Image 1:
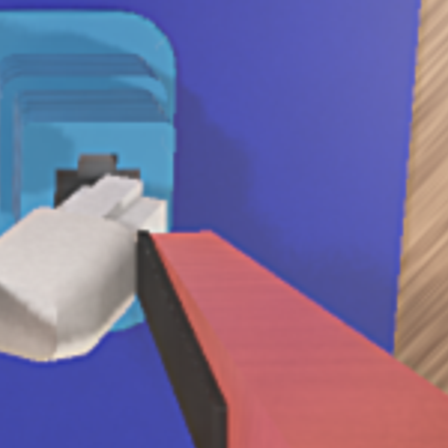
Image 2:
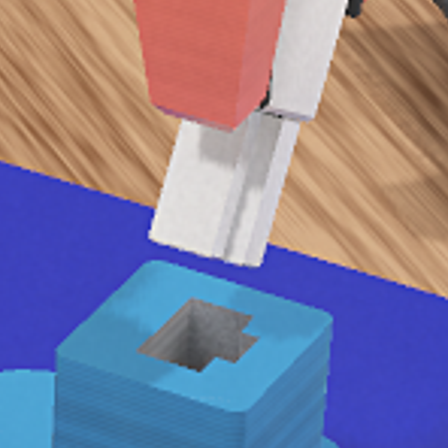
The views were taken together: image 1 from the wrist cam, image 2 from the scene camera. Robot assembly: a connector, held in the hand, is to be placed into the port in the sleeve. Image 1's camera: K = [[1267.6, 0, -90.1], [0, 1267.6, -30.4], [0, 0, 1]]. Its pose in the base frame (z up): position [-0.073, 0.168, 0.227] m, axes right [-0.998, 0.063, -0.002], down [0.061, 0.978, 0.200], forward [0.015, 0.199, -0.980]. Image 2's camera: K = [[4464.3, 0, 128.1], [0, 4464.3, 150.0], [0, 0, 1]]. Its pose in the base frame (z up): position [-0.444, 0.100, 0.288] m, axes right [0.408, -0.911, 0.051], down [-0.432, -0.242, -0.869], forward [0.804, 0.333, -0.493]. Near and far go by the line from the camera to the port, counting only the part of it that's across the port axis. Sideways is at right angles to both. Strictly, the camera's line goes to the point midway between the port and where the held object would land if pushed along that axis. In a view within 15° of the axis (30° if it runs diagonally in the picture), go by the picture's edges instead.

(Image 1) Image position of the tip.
(124, 216)
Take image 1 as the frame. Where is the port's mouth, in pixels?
(97, 192)
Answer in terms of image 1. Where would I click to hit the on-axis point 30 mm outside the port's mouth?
(132, 285)
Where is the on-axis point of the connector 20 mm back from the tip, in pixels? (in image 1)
(64, 272)
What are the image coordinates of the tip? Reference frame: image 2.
(199, 252)
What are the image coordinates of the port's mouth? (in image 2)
(195, 334)
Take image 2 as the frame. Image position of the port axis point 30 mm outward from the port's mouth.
(213, 67)
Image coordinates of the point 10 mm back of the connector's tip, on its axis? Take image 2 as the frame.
(227, 153)
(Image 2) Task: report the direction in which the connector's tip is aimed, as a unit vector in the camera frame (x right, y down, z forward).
[-0.27, 0.96, 0.03]
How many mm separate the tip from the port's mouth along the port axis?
11 mm
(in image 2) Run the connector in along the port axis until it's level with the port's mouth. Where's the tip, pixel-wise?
(193, 346)
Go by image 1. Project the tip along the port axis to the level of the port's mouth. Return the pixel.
(112, 186)
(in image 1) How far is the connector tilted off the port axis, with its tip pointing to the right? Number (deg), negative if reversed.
28
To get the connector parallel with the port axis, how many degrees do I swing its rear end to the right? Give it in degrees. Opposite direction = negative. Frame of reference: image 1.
28
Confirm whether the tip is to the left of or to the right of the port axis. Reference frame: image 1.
Right
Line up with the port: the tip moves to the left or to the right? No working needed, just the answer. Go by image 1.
Left
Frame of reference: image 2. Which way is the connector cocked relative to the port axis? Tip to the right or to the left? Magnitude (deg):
12 deg left
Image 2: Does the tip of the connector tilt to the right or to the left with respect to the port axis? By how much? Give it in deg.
12 deg left
